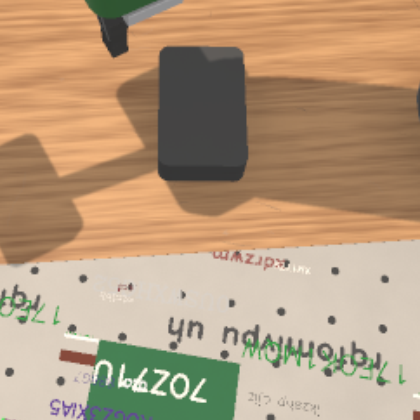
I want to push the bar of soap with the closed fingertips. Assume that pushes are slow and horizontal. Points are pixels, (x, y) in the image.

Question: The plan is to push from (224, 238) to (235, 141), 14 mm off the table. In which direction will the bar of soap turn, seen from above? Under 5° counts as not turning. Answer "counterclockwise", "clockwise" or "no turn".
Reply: counterclockwise
